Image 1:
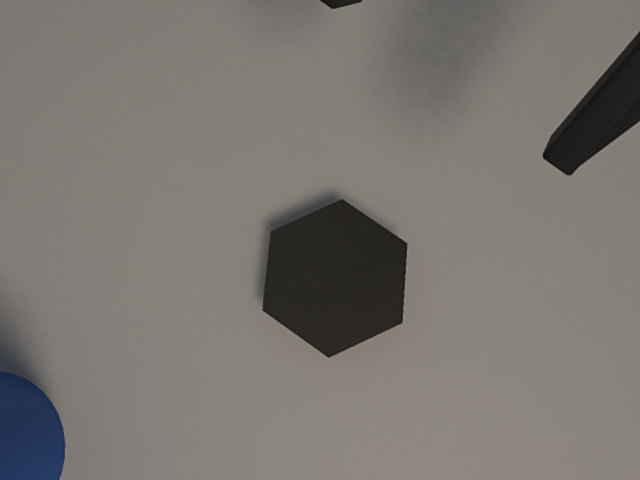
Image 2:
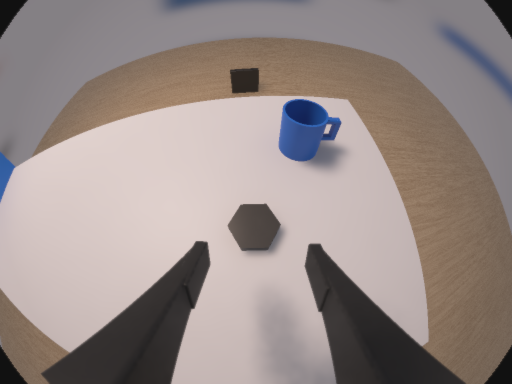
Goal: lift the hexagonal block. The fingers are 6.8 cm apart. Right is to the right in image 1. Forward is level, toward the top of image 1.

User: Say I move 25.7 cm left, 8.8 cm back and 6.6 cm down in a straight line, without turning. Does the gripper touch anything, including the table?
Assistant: Yes.
